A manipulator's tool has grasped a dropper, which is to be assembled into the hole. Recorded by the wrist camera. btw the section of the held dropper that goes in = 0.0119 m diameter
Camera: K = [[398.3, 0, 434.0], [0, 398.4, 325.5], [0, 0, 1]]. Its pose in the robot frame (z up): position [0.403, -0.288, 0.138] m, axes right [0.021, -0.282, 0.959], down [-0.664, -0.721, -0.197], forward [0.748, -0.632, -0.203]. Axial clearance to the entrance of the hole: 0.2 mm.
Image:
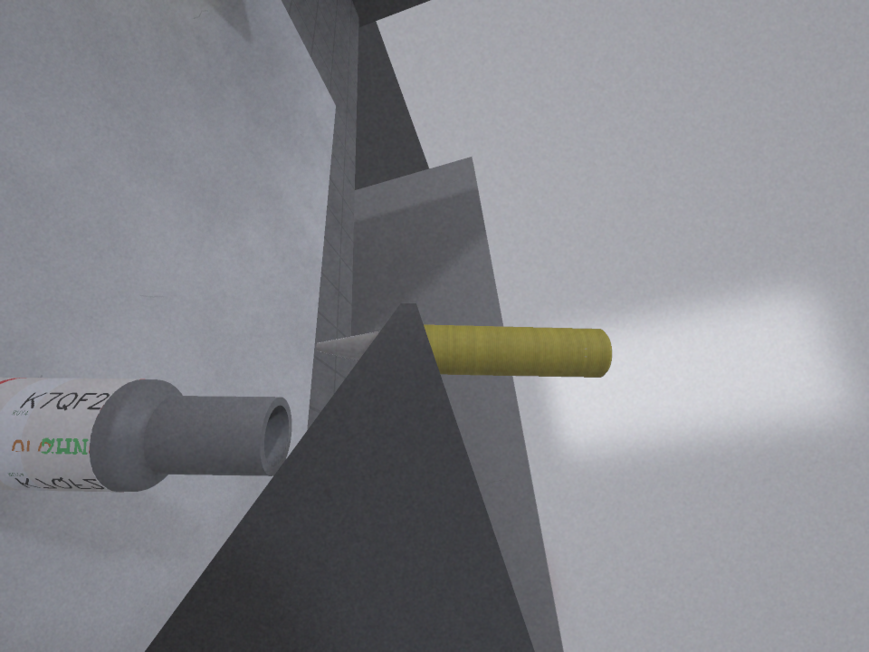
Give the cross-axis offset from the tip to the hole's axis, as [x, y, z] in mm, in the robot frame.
[-31.7, 4.0, 1.1]
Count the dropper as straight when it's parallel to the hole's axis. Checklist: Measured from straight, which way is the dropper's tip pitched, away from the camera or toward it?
The tip is pitched 3° toward the camera.
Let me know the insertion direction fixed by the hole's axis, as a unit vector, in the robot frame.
[0.00, 0.27, -0.96]
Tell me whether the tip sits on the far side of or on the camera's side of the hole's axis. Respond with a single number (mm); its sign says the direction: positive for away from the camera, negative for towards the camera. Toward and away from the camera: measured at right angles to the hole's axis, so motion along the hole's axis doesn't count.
23
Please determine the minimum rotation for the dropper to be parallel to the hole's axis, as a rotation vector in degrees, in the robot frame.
[-2, -1, 0]
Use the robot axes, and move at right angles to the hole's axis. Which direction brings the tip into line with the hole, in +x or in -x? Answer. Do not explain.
-x
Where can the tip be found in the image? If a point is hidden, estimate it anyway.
(317, 347)
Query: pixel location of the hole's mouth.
(277, 435)
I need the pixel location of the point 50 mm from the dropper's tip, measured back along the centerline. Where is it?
(492, 350)
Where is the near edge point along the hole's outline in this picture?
(264, 439)
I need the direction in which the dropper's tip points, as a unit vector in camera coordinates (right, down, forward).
[-1.00, -0.02, -0.02]
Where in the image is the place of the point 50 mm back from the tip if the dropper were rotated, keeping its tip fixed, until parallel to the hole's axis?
(493, 348)
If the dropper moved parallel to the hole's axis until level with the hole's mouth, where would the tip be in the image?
(316, 347)
